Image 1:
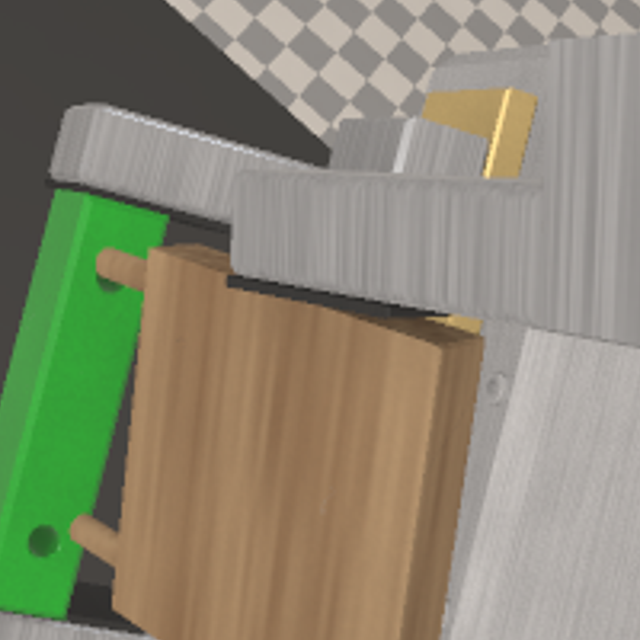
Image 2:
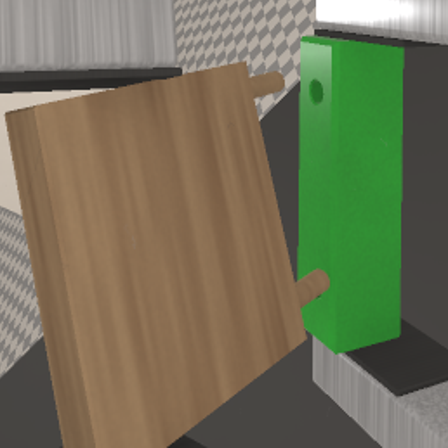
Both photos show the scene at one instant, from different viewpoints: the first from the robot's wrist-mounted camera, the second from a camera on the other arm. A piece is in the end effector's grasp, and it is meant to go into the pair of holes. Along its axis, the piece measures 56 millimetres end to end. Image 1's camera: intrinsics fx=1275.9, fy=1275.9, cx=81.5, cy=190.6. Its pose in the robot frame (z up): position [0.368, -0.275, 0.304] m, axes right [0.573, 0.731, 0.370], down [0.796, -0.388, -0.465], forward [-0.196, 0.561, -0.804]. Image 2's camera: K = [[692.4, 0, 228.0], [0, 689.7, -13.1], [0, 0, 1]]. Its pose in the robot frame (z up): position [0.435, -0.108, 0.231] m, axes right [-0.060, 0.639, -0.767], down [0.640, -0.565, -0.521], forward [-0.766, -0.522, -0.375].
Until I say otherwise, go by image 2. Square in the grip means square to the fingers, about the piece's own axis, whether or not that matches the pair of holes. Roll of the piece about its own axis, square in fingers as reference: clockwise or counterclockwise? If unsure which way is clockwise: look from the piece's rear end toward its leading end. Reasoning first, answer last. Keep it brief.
Across its leading end, its midline runs from (275, 71) to (324, 289)
Square in the fingers, that would run from (278, 70) to (322, 289)
So it's rolled about 2° counterclockwise
Final answer: Counterclockwise

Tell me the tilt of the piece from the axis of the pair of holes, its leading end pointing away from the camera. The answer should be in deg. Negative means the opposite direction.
21

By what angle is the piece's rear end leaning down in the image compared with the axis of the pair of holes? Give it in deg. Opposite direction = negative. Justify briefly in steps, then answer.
Leading end at (299, 178)
50 mm back along its center line: (87, 275)
If it were straight, that would be at (29, 215)
The difference has a component of 64.4 px down in the image
At about 7.19 px/mm, that's 64.4 / 7.19 = 9.0 mm
Its rear end leans asin(9.0 / 50) = 10° that way, so its leading end points up in the image
Final answer: 10

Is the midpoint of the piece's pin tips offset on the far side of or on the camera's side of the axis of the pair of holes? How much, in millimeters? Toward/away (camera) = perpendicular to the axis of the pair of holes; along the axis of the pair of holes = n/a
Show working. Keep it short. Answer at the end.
Image 2: leading end at (299, 178), pair of holes at (314, 189)
Image 1: leading end at (91, 396), pair of holes at (79, 409)
Let g be the gap along the axis, d the offset away from image 2's camera, and s the offset downward in image 2
s ≈ -2.4 mm
In image 2 it looks 2.4 mm out along the axis: 0.85 g + 0.53 d + 0.01 s = 2.4
In image 1 it looks 0.3 mm out along the axis: 0.35 g - 0.7 d + 0.62 s = 0.3
Solving: g = 3.4 mm, d = -0.9 mm
Final answer: Camera's side, 0.9 mm

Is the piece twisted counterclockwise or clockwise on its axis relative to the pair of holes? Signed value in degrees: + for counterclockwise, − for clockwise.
14

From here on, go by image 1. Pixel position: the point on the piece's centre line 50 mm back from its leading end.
(385, 543)

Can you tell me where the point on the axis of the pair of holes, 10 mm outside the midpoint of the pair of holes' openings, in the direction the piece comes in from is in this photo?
(101, 425)

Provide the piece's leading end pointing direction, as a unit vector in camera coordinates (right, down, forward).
[-0.62, -0.19, 0.76]

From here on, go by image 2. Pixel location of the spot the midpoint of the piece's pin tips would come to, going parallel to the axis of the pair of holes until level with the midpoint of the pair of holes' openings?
(314, 176)

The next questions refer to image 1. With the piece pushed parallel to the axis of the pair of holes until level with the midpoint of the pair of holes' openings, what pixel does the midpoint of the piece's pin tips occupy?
(83, 391)
